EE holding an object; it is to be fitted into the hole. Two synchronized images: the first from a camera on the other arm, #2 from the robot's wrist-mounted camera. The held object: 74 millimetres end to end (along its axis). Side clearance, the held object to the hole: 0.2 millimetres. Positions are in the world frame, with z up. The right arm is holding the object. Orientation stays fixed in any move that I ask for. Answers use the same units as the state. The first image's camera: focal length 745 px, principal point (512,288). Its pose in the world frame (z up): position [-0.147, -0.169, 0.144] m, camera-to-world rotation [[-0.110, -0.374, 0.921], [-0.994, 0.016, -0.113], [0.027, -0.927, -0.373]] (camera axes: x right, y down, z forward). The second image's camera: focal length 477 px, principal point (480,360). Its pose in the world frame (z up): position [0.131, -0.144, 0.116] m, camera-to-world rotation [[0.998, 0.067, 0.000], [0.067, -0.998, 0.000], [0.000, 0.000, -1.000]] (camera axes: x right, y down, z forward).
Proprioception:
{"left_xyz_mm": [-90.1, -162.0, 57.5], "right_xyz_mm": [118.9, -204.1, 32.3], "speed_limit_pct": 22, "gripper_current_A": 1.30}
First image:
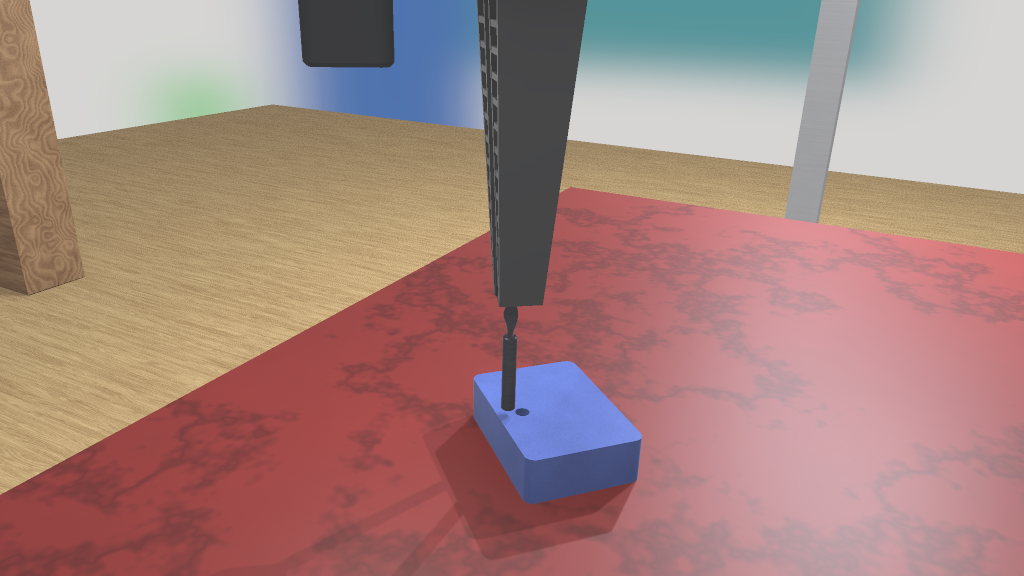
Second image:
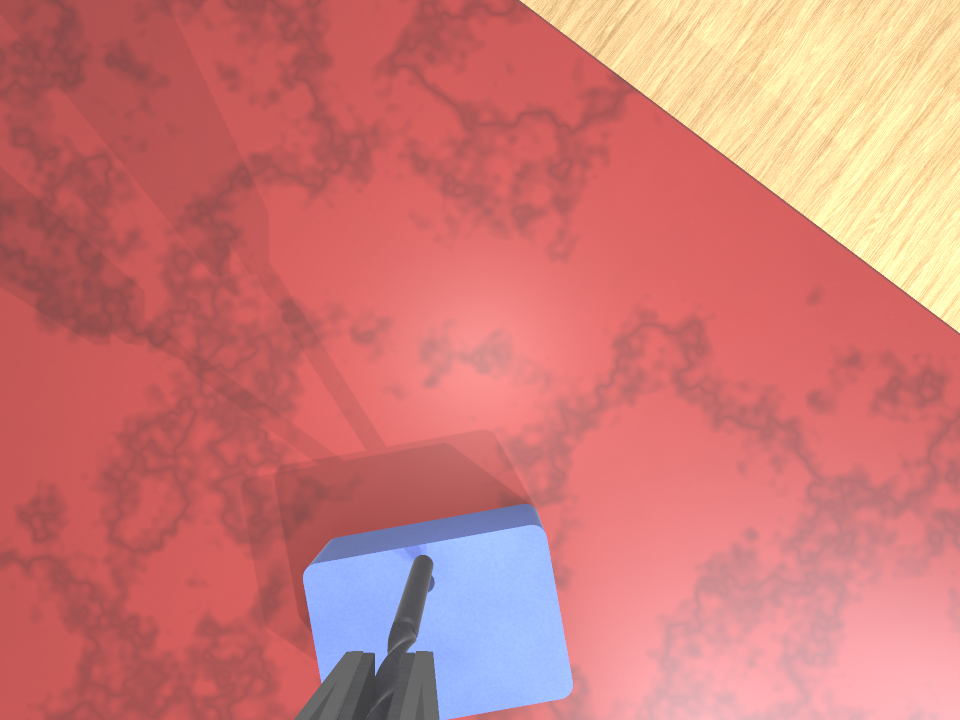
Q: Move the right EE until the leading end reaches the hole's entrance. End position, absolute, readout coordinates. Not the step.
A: [119.2, -210.2, 30.0]
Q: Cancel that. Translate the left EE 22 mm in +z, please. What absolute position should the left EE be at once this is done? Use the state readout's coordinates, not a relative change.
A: [-90.1, -162.0, 79.5]
